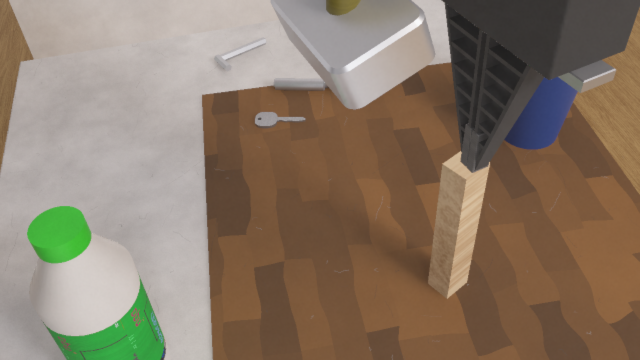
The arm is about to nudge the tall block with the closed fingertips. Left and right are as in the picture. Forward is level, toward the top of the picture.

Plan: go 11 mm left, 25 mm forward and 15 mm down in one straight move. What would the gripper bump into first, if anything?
Nothing
